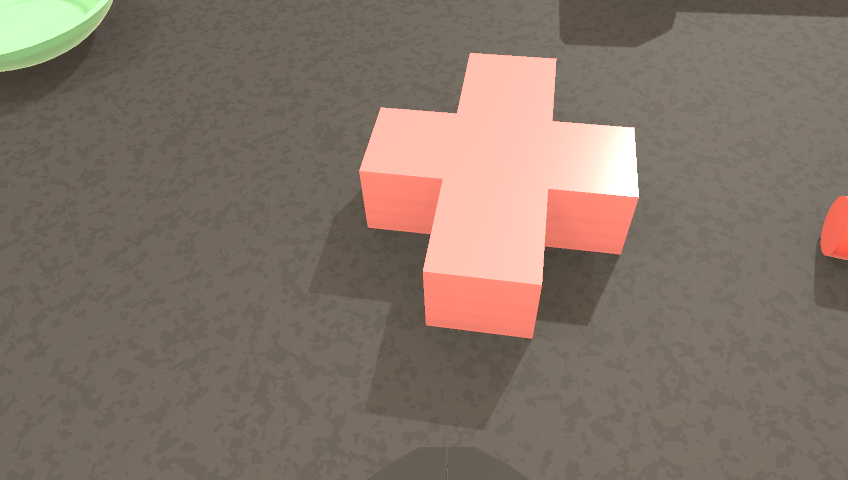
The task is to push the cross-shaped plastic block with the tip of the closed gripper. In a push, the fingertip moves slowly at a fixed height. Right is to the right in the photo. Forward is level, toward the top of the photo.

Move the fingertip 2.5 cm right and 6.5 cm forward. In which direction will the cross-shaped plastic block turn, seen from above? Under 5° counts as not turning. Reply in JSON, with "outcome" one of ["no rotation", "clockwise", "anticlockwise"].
{"outcome": "anticlockwise"}

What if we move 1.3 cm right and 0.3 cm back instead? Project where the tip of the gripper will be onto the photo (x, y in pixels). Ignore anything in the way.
[515, 472]

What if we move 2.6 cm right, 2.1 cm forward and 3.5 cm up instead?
[596, 252]
